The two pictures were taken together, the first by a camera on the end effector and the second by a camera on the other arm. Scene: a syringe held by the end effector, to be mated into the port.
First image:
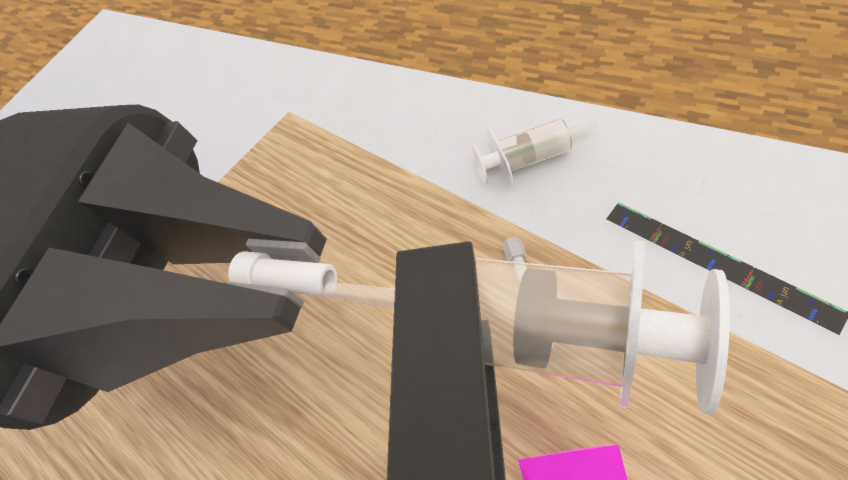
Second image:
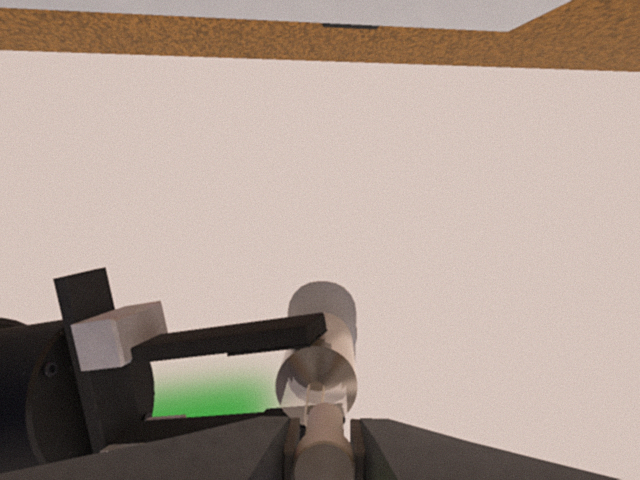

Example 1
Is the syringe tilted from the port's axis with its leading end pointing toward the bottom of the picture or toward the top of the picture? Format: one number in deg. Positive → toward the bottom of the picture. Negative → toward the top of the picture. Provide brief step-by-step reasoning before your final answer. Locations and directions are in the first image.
Leading end at [328, 290]
50 mm back along its center line: [523, 315]
If it were straight, that would be at [519, 311]
The difference has a component of 4.2 px toward the bottom of the picture
At about 4.55 px/mm, that's 4.2 / 4.55 = 0.9 mm
Its tail end leans asin(0.9 / 50) = 1° that way, so its leading end points toward the top of the picture
So: -1
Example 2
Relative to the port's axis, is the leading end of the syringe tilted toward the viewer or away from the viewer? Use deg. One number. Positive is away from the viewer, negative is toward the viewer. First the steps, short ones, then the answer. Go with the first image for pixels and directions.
If it were straight, the syringe would be seen about 56° from end-on
It's seen about 61° from end-on
Its tail end leans 61 - 56 = 5° away from the viewer, so its leading end points toward the viewer
So: -5
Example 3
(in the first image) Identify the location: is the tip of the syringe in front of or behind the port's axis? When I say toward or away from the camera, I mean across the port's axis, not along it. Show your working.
The first image: leading end at [328, 290], port at [328, 280]
The second image: leading end at [312, 421], port at [325, 419]
Let g be the gap along the axis, d the offset away from the first image's camera, and s the offset downward in the first image
s ≈ 2.5 mm
In the first image it looks 0.2 mm out along the axis: 0.83 g + 0.56 d - 0.01 s = 0.2
In the second image it looks -0.3 mm out along the axis: 0.31 g + 0.88 d + 0.36 s = -0.3
Solving: g = 1.6 mm, d = -1.9 mm
So: In front
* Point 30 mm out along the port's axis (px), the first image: [433, 291]
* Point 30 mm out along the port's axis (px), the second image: [325, 386]
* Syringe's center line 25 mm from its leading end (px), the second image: [316, 385]
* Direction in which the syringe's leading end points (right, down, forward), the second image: [0.00, 0.06, -1.00]
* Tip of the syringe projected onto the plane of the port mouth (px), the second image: [312, 423]
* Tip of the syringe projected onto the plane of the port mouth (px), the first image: [323, 289]
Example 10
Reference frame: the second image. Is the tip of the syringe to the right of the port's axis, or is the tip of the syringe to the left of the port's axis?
Left
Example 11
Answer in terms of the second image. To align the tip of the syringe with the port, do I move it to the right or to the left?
Right
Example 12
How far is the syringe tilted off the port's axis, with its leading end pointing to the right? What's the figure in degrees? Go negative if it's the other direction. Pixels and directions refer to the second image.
-1
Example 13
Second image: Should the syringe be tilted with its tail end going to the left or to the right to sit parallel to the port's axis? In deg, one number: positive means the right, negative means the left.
-1
